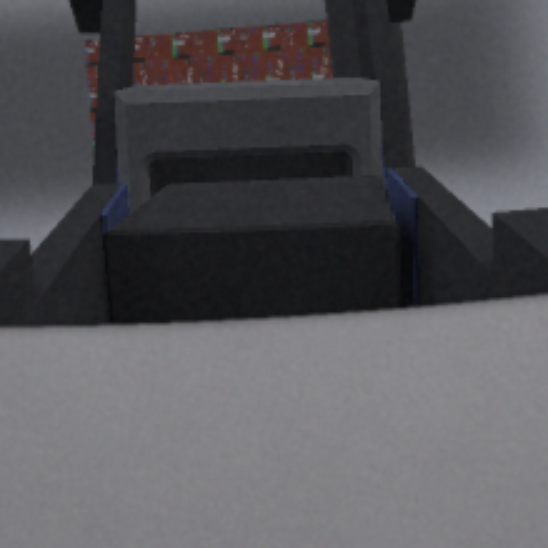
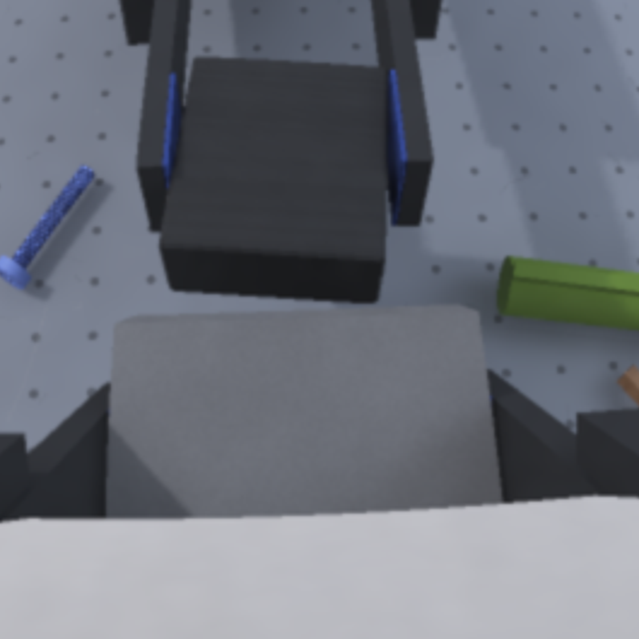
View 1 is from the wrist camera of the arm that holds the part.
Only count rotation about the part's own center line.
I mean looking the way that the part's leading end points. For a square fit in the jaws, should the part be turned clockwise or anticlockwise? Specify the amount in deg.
0°
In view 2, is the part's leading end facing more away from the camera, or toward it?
Toward
